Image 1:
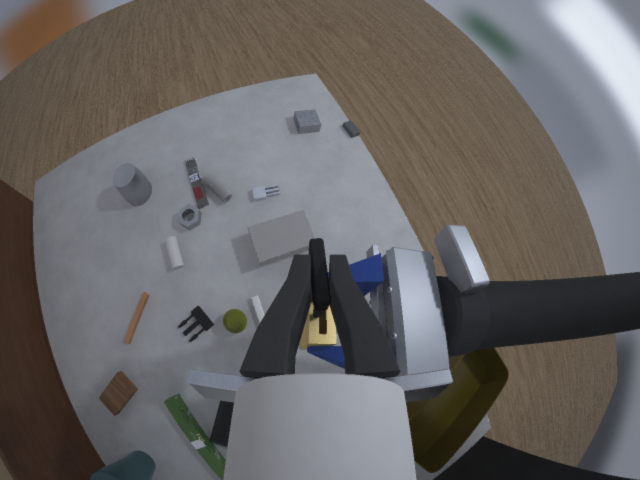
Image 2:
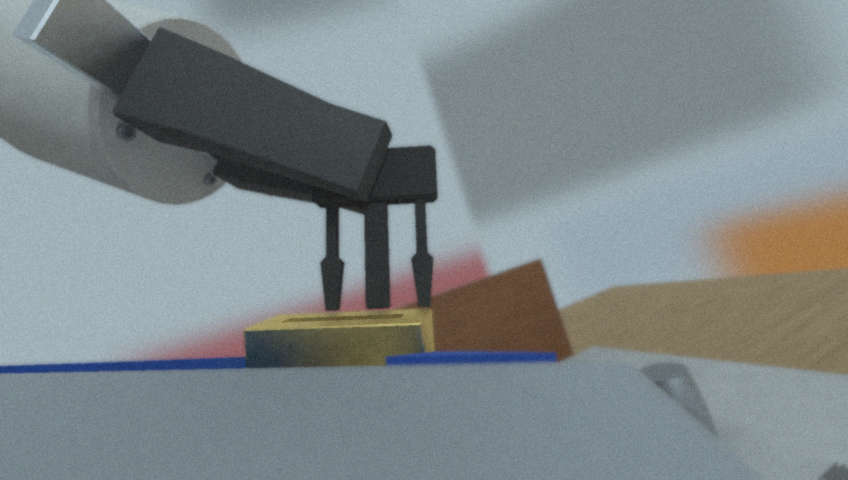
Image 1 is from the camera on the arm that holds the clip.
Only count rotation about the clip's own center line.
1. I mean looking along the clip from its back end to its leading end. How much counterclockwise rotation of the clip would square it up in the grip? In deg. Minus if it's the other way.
-6

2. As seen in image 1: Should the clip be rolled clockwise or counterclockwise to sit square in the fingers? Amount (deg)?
clockwise, 6 deg

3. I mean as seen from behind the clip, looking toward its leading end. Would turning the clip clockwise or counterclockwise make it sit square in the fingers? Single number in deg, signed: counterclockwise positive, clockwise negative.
-6

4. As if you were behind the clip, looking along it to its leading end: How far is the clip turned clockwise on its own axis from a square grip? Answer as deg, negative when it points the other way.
-6
